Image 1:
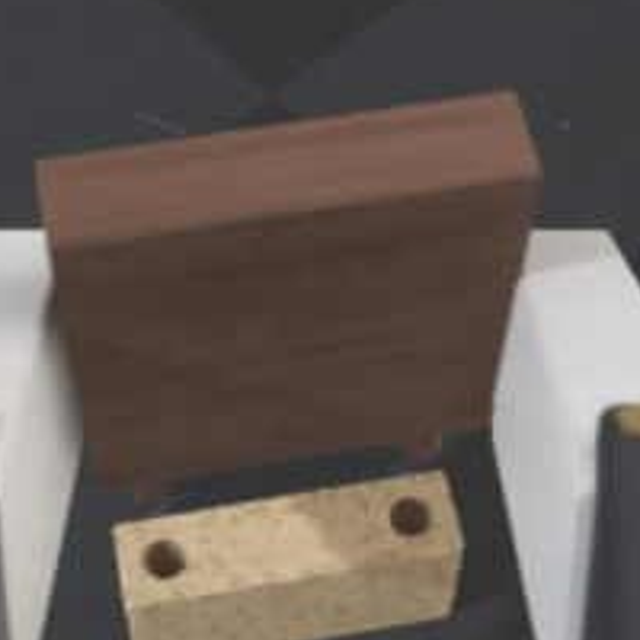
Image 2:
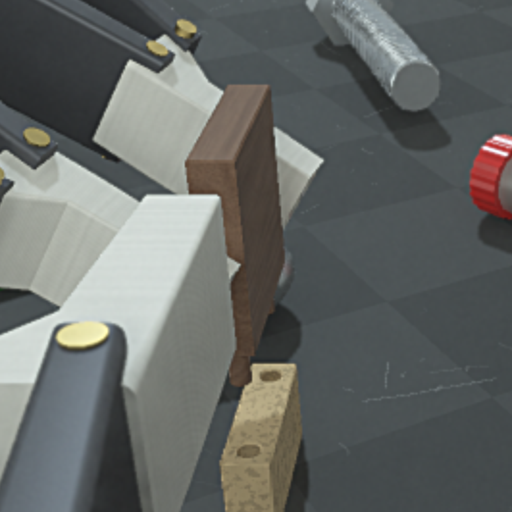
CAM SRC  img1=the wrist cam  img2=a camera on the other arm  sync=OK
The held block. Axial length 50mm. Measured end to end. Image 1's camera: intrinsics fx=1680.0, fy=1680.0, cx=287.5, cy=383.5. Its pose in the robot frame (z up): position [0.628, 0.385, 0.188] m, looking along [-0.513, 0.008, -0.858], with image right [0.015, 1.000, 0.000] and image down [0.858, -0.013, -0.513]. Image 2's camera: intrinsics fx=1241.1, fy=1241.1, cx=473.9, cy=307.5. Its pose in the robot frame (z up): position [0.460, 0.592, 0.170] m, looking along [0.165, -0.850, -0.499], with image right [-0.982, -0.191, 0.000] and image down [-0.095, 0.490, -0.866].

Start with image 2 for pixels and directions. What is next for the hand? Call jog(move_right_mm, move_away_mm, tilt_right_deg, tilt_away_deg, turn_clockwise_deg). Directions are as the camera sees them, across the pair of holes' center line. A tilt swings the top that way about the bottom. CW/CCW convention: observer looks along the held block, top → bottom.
jog(-0.1, 0.0, 0, 0, 0)

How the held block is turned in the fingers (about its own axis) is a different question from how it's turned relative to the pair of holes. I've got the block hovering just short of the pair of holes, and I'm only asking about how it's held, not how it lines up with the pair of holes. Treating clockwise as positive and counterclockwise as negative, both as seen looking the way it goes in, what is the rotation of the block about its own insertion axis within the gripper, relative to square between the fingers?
-10.7°

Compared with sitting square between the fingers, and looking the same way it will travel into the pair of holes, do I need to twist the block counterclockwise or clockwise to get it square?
clockwise
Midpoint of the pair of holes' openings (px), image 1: (288, 536)
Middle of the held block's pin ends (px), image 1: (288, 466)
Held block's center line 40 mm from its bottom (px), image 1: (287, 238)
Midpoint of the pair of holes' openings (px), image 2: (260, 410)
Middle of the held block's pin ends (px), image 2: (253, 346)
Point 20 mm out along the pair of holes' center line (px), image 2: (251, 330)
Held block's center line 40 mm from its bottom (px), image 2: (235, 167)
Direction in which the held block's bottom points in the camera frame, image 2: [0.00, 0.87, 0.50]
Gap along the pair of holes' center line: 16.2 mm
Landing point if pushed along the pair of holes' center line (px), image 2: (260, 410)
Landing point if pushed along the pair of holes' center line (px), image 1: (288, 535)

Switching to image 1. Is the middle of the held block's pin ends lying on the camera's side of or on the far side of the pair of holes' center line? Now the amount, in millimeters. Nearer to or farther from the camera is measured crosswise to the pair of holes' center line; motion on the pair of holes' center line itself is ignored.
Far side, 0.1 mm
